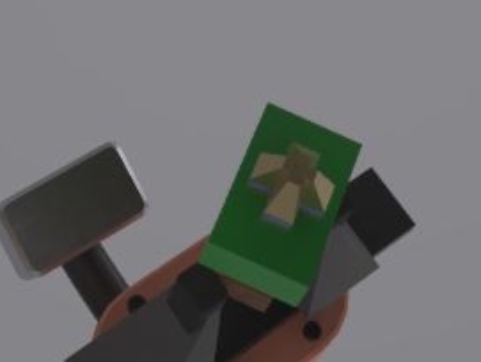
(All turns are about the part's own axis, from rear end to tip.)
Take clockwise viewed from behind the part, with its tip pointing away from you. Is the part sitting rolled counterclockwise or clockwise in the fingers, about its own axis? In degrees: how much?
clockwise, 31.8°
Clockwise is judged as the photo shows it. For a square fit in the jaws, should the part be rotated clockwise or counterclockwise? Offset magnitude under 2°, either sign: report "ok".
clockwise
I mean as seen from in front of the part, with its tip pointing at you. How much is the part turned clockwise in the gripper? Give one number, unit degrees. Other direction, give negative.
-31.8
